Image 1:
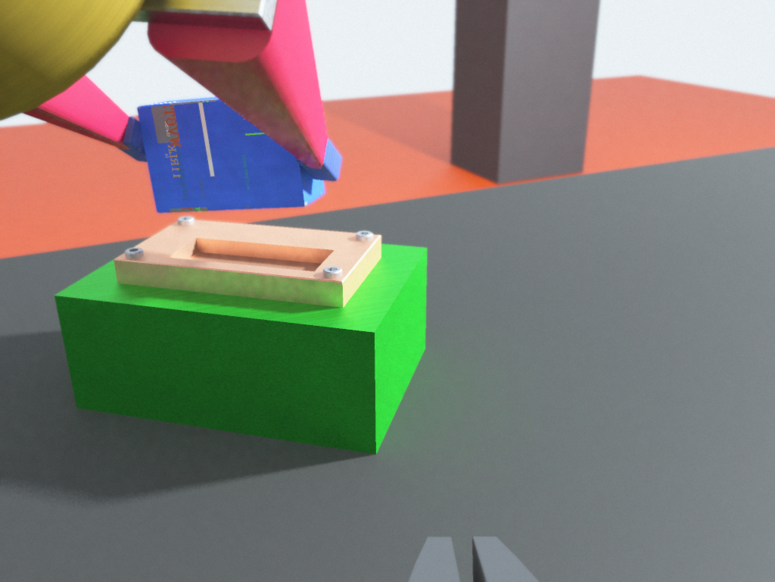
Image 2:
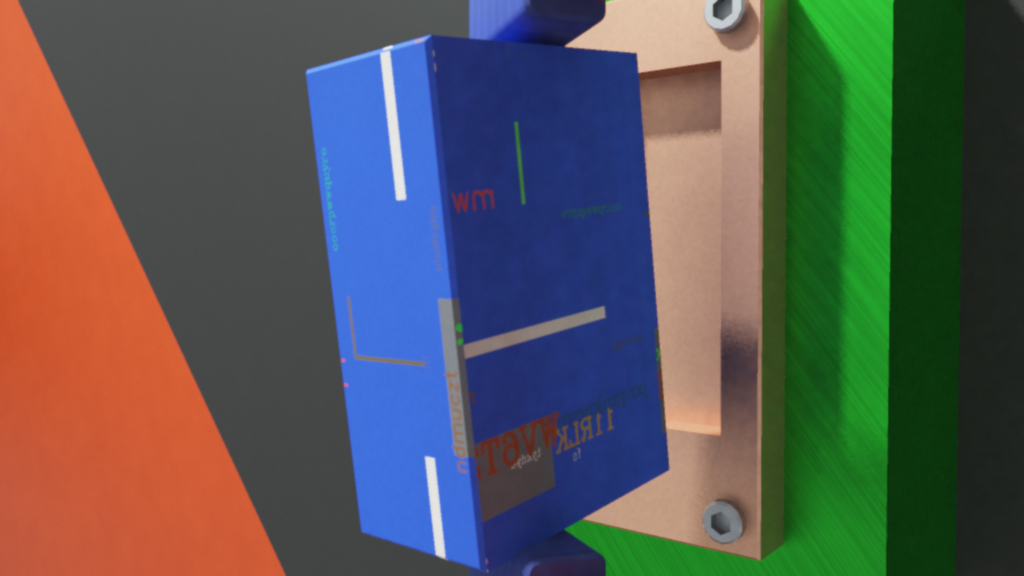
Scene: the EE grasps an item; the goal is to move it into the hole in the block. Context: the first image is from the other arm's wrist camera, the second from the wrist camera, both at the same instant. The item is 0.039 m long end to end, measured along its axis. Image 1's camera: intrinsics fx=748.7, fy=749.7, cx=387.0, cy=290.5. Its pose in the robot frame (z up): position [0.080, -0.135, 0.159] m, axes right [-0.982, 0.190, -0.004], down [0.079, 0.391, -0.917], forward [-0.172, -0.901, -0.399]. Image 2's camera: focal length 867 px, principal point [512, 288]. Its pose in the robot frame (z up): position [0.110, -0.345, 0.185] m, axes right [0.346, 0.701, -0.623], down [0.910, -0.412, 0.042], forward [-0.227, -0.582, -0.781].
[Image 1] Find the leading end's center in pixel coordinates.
[241, 203]
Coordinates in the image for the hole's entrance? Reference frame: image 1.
[251, 253]
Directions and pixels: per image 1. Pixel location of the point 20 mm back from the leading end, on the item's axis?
[233, 150]
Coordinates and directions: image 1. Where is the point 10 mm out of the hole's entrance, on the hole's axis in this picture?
[249, 228]
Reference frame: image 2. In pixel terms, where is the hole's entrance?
[656, 250]
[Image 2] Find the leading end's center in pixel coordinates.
[592, 267]
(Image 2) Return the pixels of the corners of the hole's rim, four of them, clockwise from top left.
[597, 78], [721, 60], [720, 435], [598, 418]
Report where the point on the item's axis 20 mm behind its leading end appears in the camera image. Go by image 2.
[500, 287]
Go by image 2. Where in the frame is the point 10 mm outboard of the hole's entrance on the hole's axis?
[624, 250]
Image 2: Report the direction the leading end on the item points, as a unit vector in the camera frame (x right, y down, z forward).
[0.67, -0.15, 0.73]
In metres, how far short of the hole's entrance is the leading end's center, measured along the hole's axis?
0.020 m
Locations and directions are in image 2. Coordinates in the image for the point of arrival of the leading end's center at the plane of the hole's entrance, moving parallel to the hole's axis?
[657, 264]
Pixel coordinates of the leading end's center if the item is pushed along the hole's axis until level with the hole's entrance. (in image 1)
[245, 253]
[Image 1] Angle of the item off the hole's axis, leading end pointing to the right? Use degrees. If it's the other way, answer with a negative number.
+4
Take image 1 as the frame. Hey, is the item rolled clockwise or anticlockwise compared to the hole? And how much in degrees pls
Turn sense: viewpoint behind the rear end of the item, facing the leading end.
Anticlockwise, 1°
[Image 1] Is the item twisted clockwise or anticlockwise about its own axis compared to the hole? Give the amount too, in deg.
Anticlockwise, 1°
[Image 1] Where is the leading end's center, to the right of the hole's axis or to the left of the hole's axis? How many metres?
Left, 0.002 m
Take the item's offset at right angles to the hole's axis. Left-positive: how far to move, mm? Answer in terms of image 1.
-2 mm
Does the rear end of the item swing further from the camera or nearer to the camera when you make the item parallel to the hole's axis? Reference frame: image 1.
Nearer
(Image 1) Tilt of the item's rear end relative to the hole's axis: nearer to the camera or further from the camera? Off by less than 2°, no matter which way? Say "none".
Further
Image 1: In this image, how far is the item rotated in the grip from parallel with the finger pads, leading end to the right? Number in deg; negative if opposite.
+9
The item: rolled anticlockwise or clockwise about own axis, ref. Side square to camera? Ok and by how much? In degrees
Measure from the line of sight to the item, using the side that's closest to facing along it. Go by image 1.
Clockwise, 26°
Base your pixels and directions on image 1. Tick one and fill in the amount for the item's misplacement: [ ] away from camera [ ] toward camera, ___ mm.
Away from camera, 1 mm
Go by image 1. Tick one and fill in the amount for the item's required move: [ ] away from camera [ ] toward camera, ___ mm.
Toward camera, 1 mm
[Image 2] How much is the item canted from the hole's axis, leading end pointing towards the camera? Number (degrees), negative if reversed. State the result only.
+4
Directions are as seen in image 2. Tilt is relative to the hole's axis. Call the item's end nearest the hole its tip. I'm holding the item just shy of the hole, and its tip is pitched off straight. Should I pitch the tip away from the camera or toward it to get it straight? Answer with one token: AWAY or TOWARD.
AWAY
